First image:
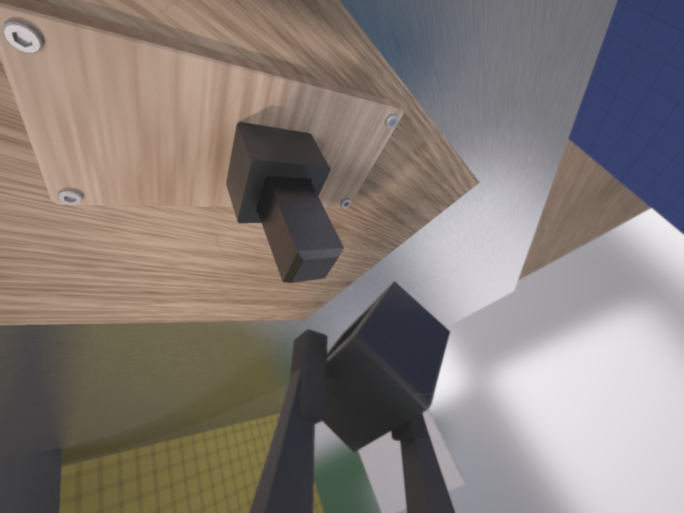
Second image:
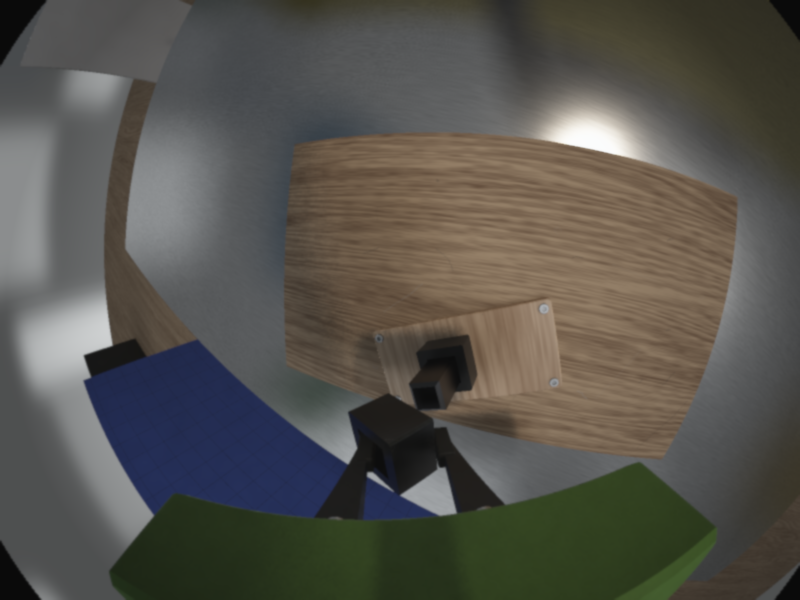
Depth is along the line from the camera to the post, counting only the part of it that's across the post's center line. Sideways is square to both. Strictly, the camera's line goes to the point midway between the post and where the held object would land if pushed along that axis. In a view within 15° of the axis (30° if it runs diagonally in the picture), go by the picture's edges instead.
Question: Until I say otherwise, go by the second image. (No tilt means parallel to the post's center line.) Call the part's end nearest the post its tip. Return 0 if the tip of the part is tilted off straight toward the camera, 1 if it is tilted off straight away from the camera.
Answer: 0
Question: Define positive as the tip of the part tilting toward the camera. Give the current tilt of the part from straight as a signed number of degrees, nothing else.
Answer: 19.1
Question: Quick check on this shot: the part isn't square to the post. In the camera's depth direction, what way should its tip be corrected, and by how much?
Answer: Away from the camera, 19.1°
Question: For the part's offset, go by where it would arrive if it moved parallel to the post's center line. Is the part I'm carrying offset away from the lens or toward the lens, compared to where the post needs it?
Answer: It's offset away from the lens.
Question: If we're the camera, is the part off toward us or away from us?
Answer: away from us
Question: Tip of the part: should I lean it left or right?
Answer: Left.
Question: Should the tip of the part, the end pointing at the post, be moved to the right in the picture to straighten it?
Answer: No
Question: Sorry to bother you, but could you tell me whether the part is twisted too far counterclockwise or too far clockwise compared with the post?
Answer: Clockwise
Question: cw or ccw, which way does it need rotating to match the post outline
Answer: ccw
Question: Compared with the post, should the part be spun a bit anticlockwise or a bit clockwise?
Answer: anticlockwise
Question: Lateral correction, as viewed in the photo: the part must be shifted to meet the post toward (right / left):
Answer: Left
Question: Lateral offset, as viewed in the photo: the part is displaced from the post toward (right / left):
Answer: Right
